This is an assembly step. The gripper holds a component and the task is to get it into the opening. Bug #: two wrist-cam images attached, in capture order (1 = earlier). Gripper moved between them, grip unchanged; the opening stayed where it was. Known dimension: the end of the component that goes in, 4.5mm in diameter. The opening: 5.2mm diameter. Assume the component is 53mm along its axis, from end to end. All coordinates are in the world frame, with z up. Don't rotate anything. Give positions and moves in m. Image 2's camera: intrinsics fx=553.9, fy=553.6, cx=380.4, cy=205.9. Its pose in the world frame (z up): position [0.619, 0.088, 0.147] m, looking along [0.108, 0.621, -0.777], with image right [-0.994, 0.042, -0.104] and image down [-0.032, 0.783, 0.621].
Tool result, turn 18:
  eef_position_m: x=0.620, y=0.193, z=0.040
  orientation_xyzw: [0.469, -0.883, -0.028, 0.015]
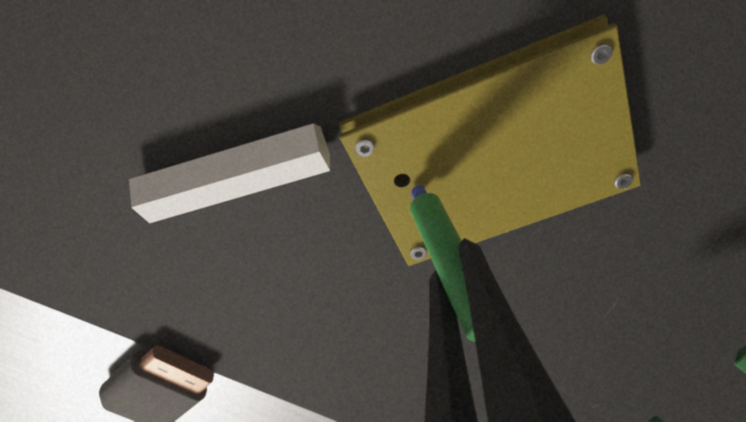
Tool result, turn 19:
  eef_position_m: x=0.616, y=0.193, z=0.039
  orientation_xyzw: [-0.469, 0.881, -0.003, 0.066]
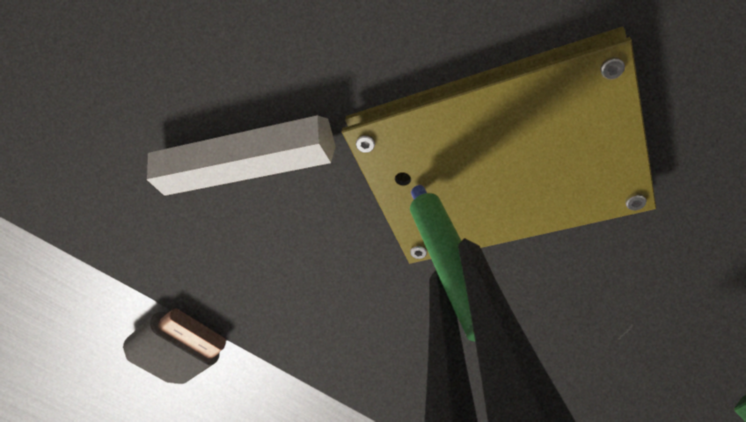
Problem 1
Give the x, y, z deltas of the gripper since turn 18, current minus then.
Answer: x=-0.004, y=0.000, z=-0.001
